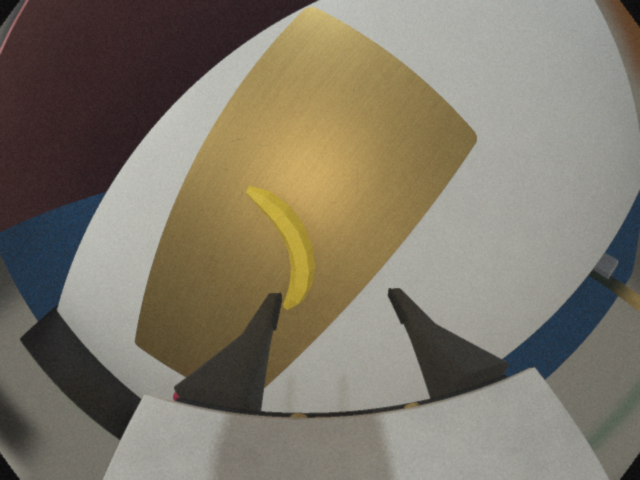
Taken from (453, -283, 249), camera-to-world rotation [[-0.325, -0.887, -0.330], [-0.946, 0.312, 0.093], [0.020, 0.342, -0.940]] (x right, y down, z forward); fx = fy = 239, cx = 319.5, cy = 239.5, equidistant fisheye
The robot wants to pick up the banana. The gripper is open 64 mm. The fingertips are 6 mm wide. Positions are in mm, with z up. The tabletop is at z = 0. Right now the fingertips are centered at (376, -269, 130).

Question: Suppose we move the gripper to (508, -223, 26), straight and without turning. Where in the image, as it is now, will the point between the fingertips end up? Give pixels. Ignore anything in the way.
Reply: (236, 127)

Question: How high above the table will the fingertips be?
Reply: 26 mm

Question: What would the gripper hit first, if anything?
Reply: Nothing
